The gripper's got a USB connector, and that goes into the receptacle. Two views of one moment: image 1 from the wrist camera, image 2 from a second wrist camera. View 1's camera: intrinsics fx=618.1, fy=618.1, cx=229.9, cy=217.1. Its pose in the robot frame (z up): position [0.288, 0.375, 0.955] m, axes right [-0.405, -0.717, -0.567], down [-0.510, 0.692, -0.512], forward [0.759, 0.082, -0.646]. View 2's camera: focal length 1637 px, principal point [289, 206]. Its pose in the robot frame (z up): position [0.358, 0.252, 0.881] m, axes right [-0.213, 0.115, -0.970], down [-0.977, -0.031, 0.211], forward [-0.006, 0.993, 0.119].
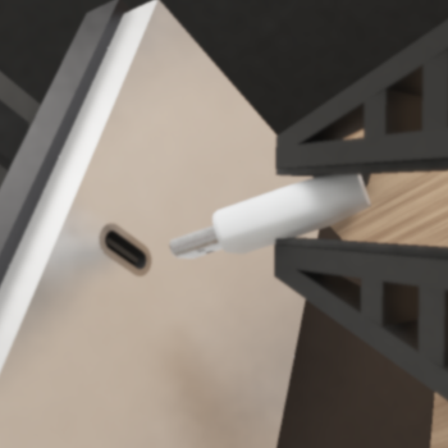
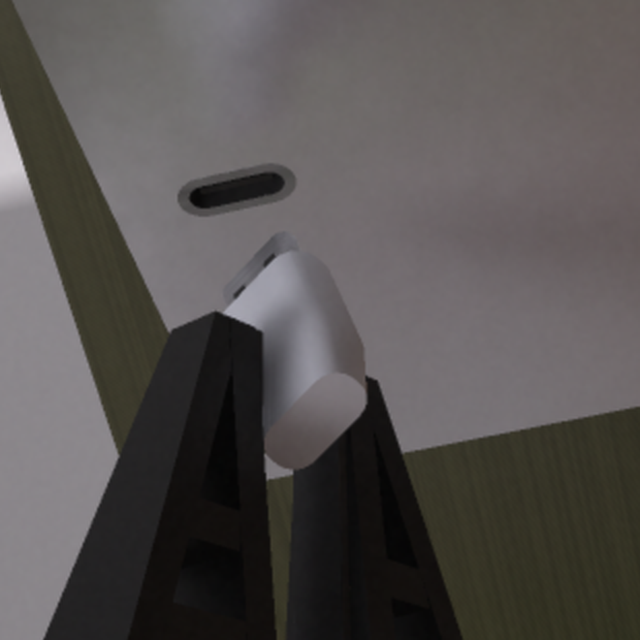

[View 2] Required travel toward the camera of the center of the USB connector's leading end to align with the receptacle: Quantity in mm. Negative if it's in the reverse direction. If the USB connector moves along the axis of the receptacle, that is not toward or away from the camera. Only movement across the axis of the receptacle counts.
0
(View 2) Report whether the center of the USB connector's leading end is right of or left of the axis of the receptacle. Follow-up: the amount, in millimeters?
Right, 1 mm
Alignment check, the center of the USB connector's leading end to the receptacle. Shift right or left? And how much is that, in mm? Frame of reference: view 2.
Left, 1 mm
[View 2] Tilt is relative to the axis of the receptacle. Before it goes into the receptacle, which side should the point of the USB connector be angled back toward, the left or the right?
It should be angled back toward the right.
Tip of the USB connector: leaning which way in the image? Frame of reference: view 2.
Left
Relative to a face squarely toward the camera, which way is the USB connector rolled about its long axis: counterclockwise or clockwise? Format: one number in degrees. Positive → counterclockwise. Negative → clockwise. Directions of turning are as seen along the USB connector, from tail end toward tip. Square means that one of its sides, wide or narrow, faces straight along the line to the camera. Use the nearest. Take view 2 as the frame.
29
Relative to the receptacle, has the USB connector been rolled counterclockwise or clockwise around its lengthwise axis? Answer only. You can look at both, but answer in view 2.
Counterclockwise
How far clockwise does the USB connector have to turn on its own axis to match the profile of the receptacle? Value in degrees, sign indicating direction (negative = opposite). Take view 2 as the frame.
31
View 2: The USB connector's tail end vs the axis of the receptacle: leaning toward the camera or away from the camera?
Toward
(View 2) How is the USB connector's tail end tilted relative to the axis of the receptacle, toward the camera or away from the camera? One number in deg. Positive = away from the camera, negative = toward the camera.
-23
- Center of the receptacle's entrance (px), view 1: [126, 250]
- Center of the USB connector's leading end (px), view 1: [181, 250]
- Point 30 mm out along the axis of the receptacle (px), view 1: [303, 229]
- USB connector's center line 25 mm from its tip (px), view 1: [356, 190]
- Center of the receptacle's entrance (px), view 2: [236, 190]
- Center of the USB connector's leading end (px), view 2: [259, 268]
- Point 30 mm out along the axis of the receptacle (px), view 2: [257, 471]
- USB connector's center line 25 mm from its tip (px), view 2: [312, 415]
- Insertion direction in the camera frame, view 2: [-0.07, -0.72, 0.68]
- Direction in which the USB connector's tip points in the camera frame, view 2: [-0.17, -0.38, 0.91]
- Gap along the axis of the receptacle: 10 mm
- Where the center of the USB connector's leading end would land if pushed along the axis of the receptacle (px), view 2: [252, 187]
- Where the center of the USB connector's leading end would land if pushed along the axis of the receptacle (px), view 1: [132, 255]
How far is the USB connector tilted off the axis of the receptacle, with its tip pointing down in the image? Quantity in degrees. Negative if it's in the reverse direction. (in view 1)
12
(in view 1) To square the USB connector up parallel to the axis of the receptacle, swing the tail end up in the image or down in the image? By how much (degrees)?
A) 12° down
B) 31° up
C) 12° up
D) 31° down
A
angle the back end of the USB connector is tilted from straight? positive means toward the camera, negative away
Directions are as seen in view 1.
-21°
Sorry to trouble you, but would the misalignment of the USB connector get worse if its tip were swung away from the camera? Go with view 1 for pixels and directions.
No
